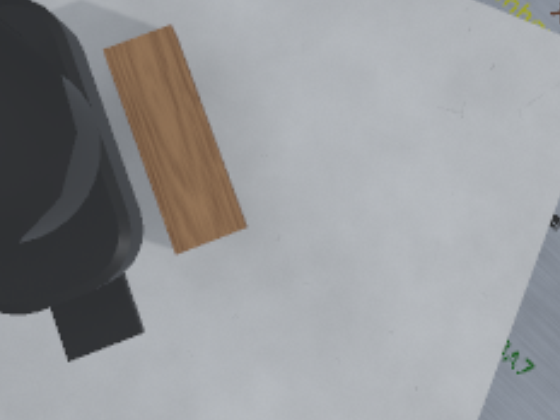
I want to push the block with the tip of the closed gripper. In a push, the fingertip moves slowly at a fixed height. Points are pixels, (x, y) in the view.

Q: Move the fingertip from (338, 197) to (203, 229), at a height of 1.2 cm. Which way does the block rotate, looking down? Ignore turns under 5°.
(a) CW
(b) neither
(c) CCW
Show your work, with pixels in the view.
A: In the view, it goes mostly left.
The center of mass is at (176, 139).
The push's line passes below the center of mass.
Pushing left, below the center of mass, turns it clockwise.
Answer: a
